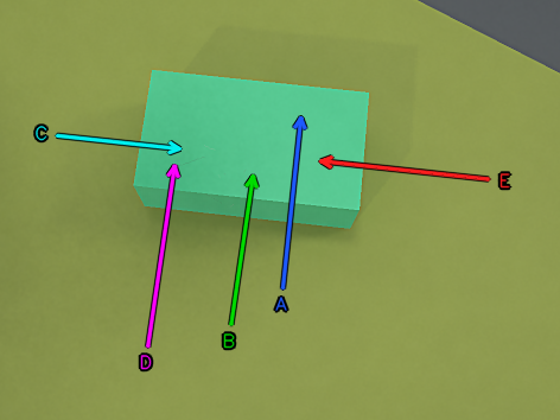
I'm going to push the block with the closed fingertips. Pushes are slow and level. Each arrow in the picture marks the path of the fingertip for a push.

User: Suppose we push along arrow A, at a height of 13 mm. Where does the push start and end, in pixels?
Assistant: From [282, 288] to [300, 118]

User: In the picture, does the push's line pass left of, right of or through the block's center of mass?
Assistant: Right of it

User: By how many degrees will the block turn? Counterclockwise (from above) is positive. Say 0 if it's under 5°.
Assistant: 42
